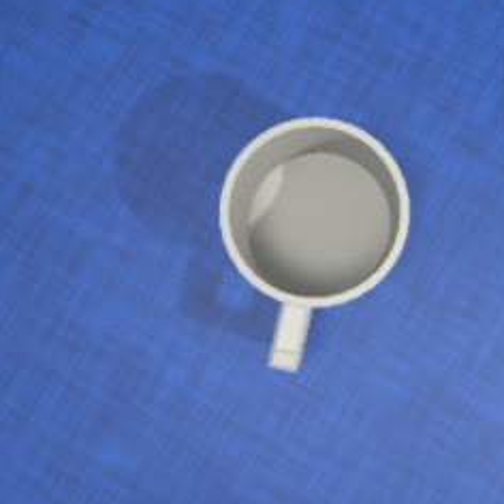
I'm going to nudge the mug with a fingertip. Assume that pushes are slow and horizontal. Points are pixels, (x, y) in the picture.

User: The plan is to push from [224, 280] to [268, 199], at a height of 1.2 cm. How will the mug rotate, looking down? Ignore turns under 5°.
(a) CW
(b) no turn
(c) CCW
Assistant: a
